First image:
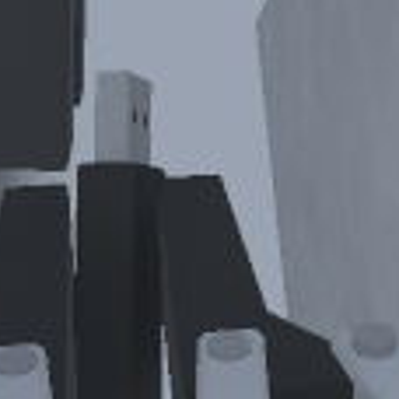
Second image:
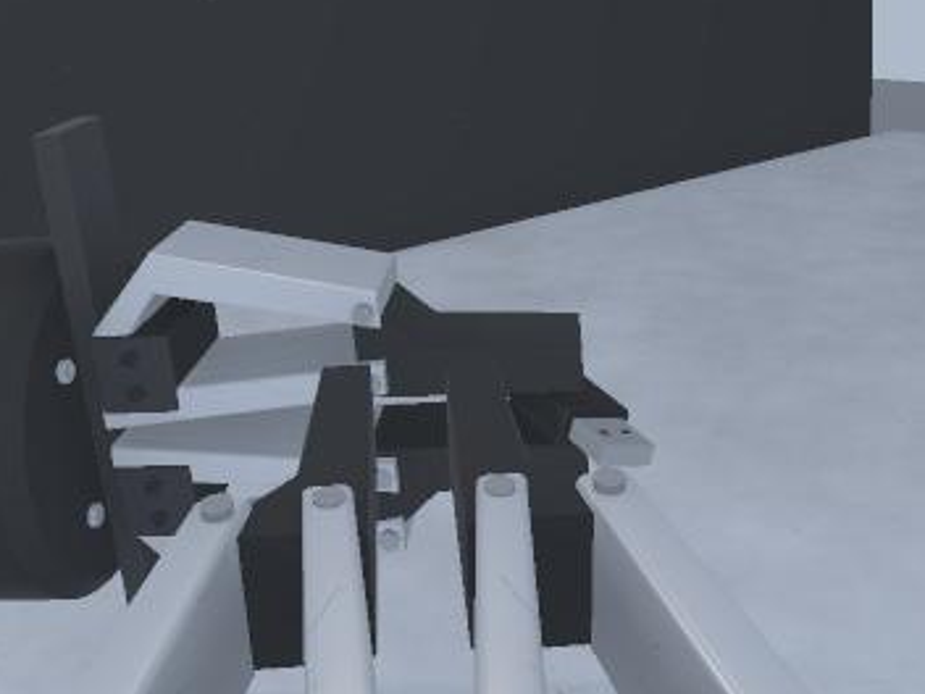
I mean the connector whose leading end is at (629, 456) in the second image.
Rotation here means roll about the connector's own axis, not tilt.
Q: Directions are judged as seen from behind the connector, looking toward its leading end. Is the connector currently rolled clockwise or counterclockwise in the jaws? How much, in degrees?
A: 17° counterclockwise

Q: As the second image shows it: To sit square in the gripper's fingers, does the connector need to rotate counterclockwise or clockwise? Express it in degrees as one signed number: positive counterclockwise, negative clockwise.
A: 17

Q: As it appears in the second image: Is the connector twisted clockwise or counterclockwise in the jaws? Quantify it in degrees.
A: 17° clockwise
